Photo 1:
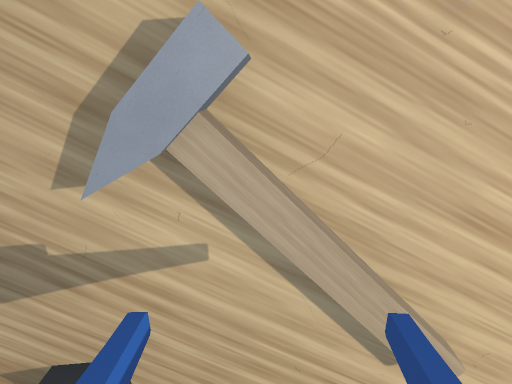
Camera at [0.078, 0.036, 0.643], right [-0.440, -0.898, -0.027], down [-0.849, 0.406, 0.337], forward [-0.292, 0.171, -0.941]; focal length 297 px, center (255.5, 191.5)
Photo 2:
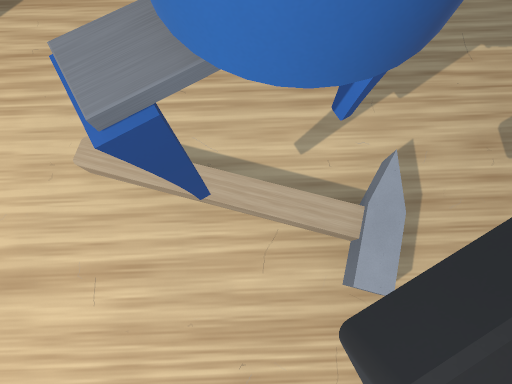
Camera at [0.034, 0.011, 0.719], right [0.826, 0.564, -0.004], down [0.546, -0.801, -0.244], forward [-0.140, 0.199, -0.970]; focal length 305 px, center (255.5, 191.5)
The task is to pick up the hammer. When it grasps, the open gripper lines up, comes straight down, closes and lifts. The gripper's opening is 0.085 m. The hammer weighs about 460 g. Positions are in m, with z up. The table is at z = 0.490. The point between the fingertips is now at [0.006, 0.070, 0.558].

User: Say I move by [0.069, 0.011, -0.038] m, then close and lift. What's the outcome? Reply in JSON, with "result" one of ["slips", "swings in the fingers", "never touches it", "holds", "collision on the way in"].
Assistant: {"result": "never touches it"}
